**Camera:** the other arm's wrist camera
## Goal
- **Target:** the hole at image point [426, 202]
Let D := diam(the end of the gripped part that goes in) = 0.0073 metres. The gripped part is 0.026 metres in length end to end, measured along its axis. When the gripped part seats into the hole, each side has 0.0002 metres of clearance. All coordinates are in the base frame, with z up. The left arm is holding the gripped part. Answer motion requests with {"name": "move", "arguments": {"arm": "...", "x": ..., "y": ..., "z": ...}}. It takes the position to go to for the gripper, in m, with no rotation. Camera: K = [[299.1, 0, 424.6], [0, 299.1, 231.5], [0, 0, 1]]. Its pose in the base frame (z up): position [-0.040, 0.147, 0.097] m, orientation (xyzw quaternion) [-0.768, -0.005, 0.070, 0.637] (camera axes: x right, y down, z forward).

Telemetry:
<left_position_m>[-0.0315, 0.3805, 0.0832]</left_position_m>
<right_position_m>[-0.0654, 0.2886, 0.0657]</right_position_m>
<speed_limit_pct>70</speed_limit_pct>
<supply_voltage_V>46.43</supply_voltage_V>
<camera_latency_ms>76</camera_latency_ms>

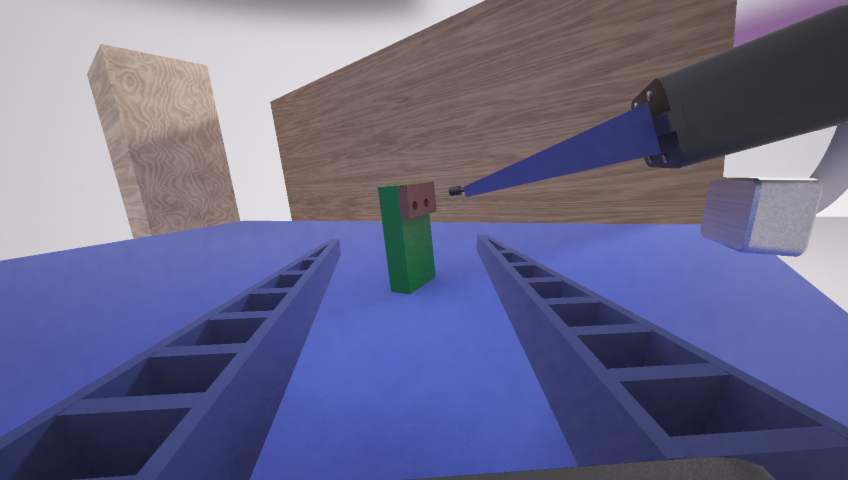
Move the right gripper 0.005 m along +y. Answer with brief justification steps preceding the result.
Now at [-0.0654, 0.2886, 0.0657]
Move by [0.0000, 0.0050, 0.0000]
x: -0.0654 + 0.0000 = -0.0654
y: 0.2886 + 0.0050 = 0.2936
z: 0.0657 + 0.0000 = 0.0657
Final answer: {"name": "move", "arguments": {"arm": "right", "x": -0.0654, "y": 0.2936, "z": 0.0657}}
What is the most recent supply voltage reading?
46.43 V
